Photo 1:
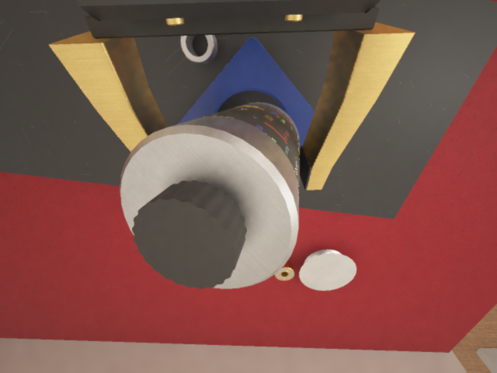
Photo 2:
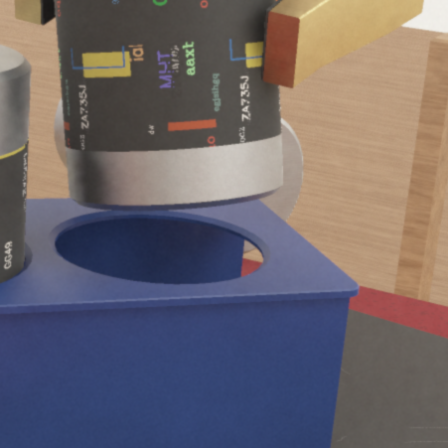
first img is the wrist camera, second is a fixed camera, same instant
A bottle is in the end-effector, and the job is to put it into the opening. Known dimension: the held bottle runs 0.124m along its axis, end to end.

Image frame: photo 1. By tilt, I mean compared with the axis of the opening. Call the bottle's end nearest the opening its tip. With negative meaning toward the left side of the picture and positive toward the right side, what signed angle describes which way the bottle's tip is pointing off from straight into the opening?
+10.9°
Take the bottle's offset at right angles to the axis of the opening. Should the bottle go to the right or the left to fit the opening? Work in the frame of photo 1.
It should go to the left.
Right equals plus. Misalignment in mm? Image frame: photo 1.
7.2 mm
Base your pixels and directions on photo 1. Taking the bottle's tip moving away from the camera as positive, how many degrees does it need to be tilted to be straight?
-4.5°
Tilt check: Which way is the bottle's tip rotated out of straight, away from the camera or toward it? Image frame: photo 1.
The tip is rotated 4.5° away from the camera.
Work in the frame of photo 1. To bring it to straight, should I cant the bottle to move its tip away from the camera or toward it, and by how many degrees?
Tip toward the camera, 4.5°
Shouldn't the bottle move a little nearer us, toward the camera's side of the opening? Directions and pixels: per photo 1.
Yes
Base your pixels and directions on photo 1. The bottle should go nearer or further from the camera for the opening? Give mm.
Nearer, 5.7 mm.
